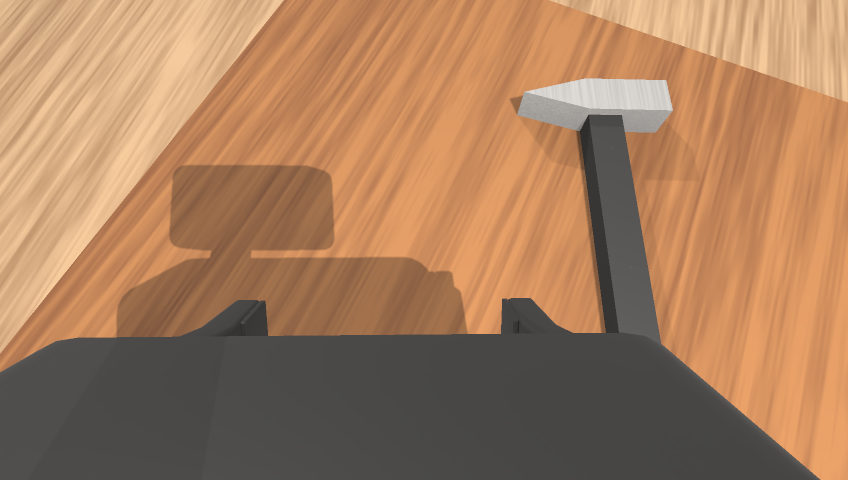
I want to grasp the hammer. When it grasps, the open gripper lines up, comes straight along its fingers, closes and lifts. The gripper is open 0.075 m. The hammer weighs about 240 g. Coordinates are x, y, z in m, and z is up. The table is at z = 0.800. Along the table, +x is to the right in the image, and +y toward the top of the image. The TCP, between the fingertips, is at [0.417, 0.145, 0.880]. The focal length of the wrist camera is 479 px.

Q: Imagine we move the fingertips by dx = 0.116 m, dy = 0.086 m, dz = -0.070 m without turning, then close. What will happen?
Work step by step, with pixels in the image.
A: Open fingertips: [547, 193] and [688, 192]
Their height above the table: 0.010 m
Way in: clear.
The fingers overlap it by 0.013 m from their tips.
Width at the pads: 0.018 m
Once gripped, the pads press on it head-on.
Weight: about 240 g
Center of mass: [606, 124]
The pads can hold that.
Answer: It's held firmly, and lifts cleanly.
